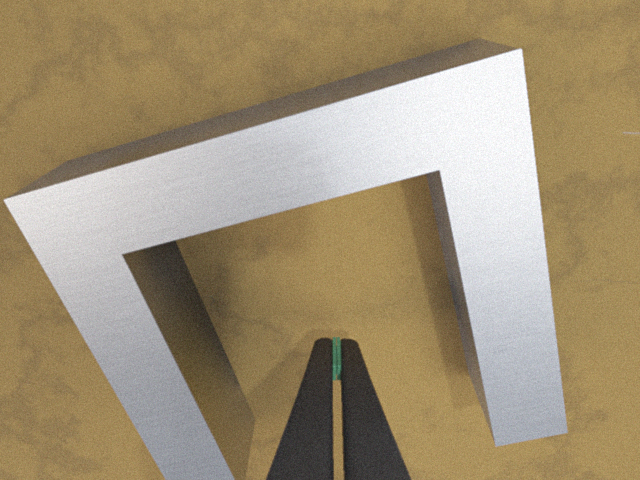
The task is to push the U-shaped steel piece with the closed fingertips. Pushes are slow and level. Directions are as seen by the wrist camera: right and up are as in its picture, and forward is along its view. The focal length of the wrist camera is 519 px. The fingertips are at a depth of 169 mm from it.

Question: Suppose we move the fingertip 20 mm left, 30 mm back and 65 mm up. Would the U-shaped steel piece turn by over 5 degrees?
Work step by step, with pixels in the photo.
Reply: The push goes from [336, 343] to [266, 122].
In the photo, it goes mostly up.
The center of mass is at [304, 261]. Projected to the push's height, it's at [304, 255].
The push's line passes through the center of mass.
Pushing up, through the center of mass, slides it with almost no turn.
Answer: No.
